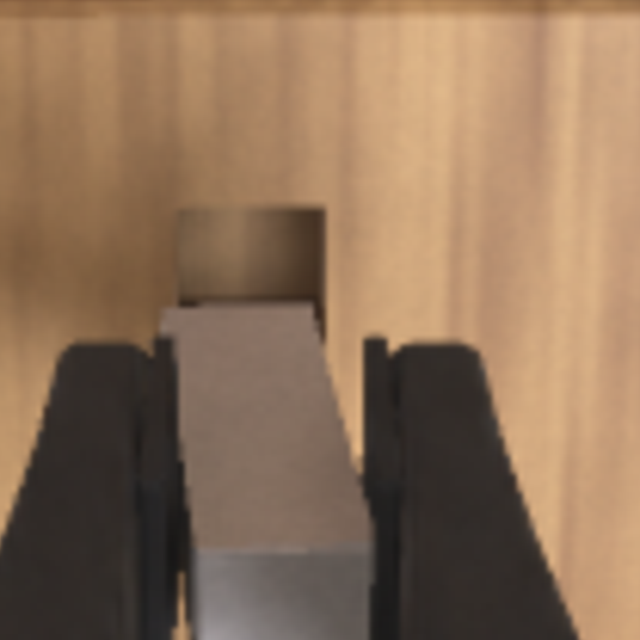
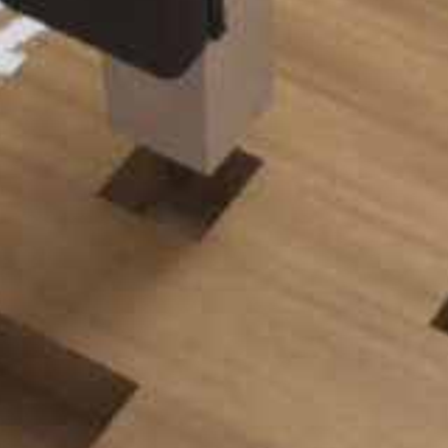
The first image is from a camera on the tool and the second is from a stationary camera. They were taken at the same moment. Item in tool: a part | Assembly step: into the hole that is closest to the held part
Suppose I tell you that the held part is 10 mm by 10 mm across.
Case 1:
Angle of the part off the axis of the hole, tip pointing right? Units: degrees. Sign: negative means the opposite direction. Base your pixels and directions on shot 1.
-3
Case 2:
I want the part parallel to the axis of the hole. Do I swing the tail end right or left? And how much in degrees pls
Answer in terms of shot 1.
3° left
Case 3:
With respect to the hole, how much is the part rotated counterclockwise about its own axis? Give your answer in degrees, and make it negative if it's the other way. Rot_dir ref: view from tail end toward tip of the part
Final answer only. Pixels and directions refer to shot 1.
0
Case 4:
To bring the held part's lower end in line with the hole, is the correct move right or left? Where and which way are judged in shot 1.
Right
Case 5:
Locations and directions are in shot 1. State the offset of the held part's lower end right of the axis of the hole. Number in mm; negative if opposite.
-1.3
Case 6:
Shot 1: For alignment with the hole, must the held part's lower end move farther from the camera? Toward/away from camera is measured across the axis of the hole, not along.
No
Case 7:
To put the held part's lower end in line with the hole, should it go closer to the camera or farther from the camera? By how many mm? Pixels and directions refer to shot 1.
2.7 mm closer
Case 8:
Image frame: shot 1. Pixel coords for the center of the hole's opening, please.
(251, 278)
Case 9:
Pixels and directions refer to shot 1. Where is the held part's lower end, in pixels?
(236, 372)
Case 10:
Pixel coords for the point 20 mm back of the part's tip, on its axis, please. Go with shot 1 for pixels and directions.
(259, 491)
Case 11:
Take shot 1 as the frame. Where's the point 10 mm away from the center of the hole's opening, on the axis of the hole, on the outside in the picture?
(253, 329)
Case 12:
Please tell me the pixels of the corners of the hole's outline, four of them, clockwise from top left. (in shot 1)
(175, 207), (327, 206), (326, 347), (176, 349)
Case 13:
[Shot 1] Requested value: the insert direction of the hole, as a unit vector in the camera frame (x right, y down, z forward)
[0.00, -0.36, 0.93]
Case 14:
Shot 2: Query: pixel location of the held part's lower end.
(191, 117)
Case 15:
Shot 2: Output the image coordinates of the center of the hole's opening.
(180, 177)
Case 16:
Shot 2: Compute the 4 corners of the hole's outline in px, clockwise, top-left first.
(162, 112), (265, 160), (198, 245), (94, 195)
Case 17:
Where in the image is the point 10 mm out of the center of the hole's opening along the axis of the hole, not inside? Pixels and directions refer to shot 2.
(173, 103)
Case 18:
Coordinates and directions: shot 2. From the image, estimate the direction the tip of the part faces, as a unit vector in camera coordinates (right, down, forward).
[0.04, 0.62, 0.78]
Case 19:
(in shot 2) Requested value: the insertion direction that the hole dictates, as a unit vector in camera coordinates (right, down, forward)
[0.06, 0.58, 0.81]
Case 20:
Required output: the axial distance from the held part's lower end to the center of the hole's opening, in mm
11.1
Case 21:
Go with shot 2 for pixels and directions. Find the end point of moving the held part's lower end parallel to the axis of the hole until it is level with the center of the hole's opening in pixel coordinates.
(199, 199)
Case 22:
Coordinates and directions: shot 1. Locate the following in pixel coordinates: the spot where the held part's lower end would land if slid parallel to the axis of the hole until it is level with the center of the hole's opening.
(234, 314)
